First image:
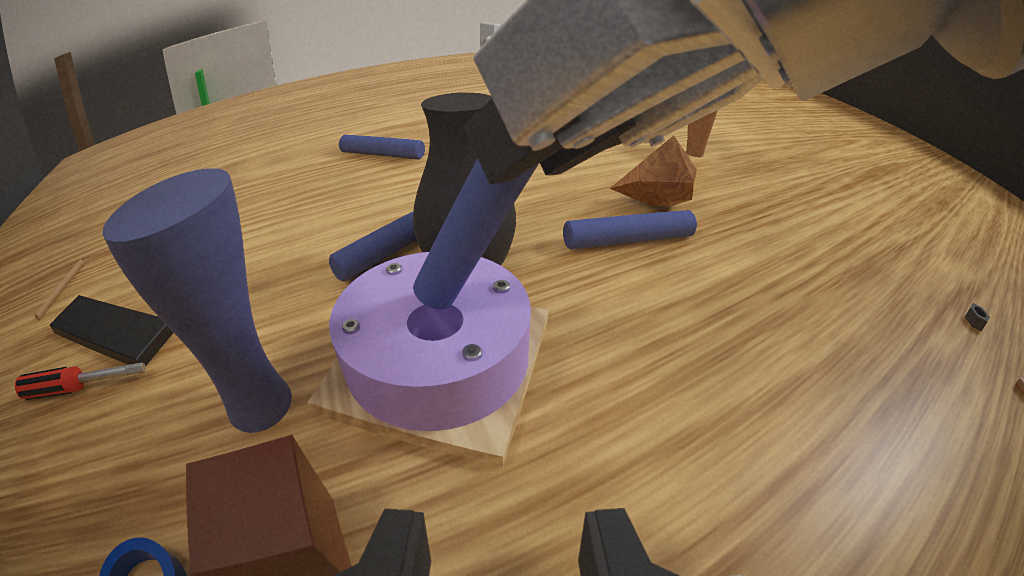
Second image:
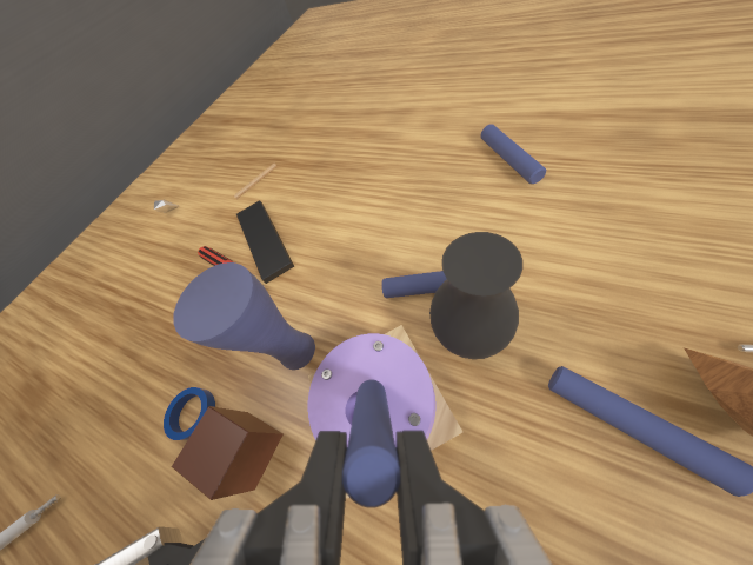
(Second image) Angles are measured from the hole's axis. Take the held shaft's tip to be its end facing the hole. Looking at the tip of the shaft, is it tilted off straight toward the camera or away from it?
Away
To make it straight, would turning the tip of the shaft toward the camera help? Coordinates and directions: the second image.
Yes
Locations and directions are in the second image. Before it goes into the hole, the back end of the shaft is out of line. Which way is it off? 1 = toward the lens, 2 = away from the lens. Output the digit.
1
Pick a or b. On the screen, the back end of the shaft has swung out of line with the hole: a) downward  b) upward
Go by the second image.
a
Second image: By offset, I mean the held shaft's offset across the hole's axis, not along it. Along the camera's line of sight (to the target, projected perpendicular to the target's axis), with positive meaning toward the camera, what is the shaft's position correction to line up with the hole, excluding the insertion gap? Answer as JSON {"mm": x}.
{"mm": -2.3}
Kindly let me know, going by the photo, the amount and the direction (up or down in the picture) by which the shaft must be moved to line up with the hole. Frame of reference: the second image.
Down, 8.9 mm
